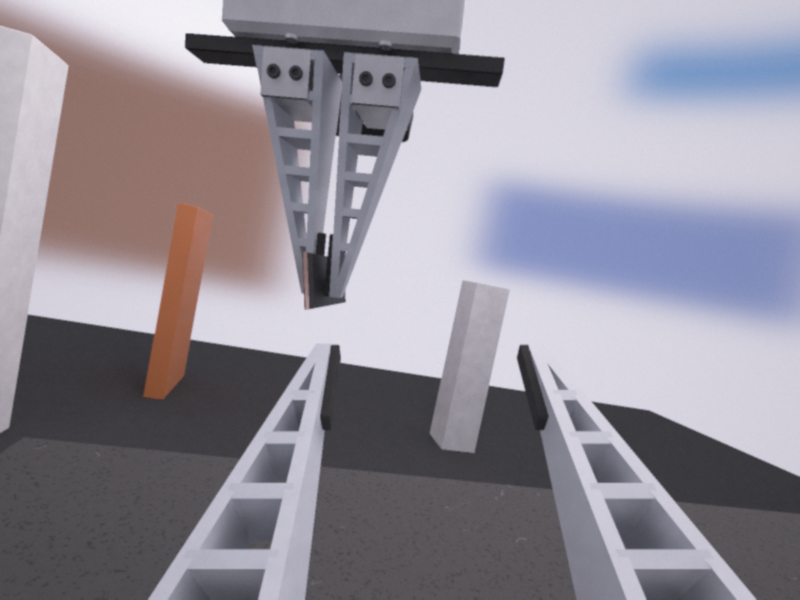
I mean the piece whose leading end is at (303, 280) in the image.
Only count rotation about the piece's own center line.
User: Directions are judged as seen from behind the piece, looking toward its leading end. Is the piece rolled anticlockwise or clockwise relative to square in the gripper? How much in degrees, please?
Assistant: Clockwise, 9°
